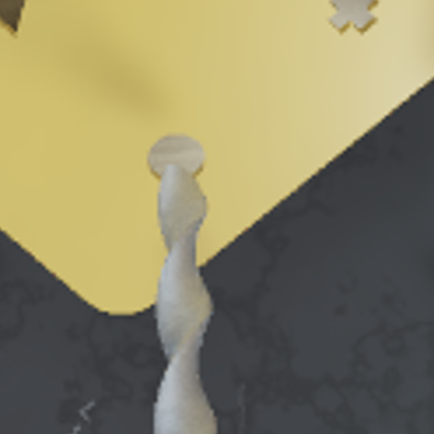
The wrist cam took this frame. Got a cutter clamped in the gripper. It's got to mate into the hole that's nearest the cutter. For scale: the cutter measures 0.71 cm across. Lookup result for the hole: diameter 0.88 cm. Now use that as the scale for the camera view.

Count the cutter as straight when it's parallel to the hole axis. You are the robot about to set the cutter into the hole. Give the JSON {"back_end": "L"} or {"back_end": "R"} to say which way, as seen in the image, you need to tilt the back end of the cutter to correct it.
{"back_end": "R"}
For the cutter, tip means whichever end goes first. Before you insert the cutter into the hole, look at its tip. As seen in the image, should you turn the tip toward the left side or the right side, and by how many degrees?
The left side, 3 degrees
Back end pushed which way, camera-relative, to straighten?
Toward the camera.
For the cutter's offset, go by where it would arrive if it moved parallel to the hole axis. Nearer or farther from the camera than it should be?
nearer
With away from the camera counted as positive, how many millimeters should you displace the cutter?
3 mm
